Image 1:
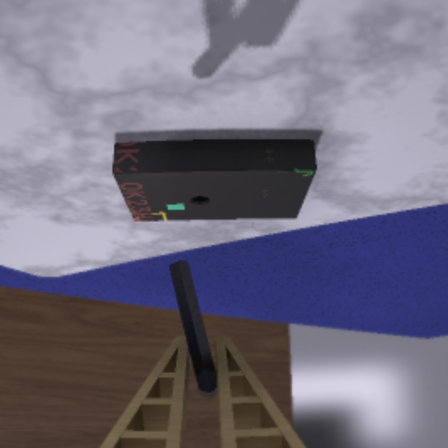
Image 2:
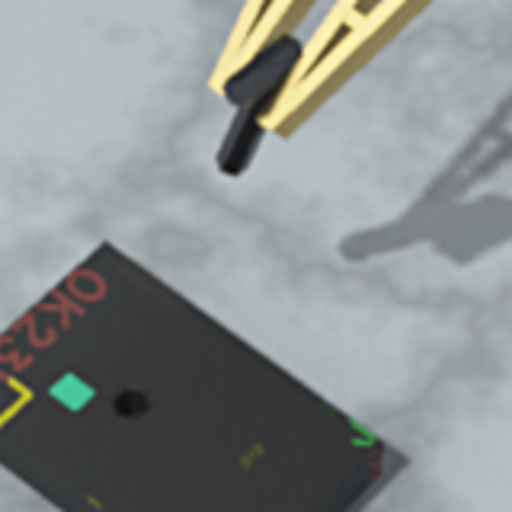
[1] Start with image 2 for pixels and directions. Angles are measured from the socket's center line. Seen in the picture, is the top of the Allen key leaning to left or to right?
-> right

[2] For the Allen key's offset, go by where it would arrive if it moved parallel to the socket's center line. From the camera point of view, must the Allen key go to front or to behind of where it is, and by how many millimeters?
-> To front, 24.4 mm

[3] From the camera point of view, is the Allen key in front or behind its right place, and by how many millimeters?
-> Behind, 24.4 mm

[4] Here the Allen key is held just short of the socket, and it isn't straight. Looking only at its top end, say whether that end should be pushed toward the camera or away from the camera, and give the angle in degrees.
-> Away from the camera, 4°

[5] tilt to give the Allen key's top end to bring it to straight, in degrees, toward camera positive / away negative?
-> -4°

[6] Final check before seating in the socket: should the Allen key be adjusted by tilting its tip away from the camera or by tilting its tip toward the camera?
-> It should be adjusted by tilting its tip 4° toward the camera.

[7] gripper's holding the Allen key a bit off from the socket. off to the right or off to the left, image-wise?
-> to the right

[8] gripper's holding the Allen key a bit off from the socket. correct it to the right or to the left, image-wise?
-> to the left

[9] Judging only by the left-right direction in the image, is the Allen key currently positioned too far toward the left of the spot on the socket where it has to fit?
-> No
